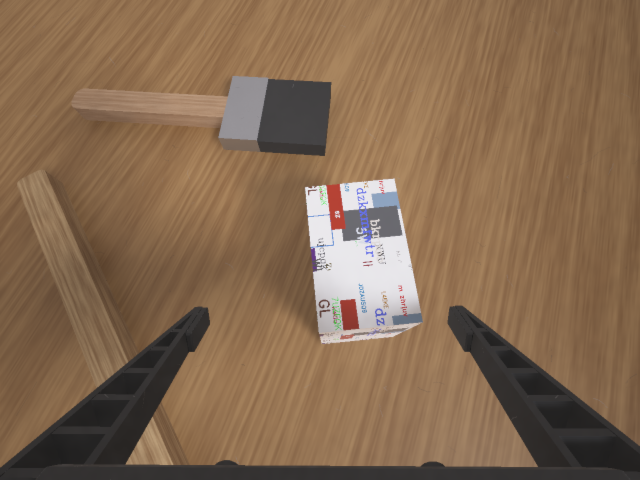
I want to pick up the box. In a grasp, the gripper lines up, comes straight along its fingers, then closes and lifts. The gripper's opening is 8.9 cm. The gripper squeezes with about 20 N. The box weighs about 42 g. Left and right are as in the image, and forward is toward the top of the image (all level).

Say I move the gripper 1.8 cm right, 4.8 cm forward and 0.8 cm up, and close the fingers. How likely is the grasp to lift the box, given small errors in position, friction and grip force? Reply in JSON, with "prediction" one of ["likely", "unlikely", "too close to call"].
{"prediction": "unlikely"}

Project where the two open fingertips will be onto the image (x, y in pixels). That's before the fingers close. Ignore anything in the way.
(260, 190) and (484, 188)

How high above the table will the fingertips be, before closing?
7.9 cm

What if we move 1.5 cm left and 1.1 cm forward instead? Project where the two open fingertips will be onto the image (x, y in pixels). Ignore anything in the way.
(173, 287) and (403, 285)

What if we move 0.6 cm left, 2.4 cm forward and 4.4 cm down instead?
(230, 280) and (401, 279)

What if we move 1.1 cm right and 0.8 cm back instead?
(237, 337) and (482, 336)

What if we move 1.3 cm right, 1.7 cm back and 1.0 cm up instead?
(233, 361) and (504, 361)

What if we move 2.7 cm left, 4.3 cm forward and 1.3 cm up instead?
(143, 197) and (373, 195)

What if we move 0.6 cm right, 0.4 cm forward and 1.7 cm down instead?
(237, 310) and (447, 309)

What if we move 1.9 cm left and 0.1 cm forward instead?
(161, 312) and (397, 311)

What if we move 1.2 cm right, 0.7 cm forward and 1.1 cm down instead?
(248, 301) and (466, 300)
